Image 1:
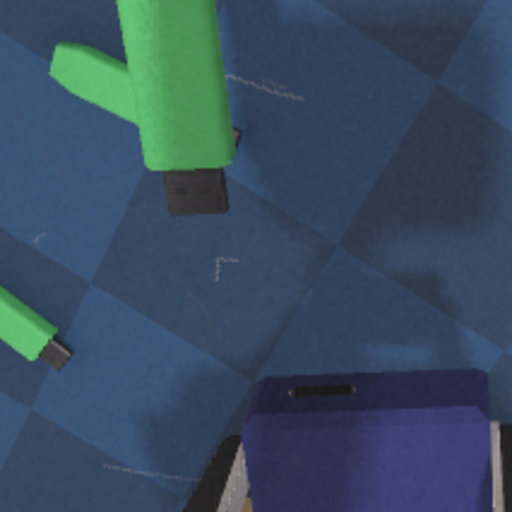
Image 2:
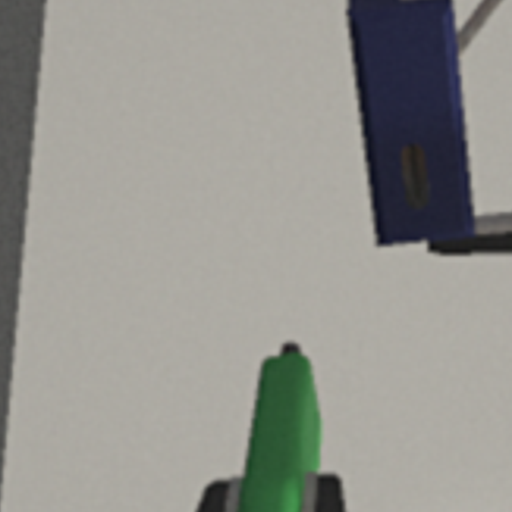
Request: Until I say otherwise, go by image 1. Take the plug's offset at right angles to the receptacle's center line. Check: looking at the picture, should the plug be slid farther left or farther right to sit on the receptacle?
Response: Farther right
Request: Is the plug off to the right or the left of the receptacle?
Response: It's off to the left.
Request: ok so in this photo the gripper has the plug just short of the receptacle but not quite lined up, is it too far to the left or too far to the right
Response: too far to the left
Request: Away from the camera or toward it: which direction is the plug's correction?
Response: Toward the camera.
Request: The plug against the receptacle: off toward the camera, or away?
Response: away
